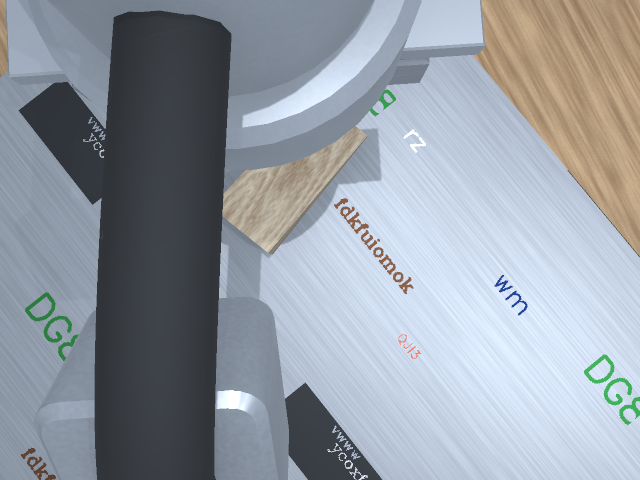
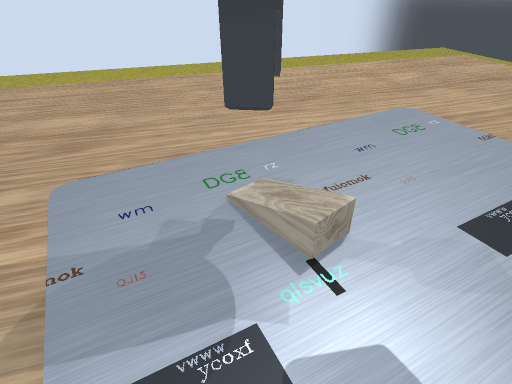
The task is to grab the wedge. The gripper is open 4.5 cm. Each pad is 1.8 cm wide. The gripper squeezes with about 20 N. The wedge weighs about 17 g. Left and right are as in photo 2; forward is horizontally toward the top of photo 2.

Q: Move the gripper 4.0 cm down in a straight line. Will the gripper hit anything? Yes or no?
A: No
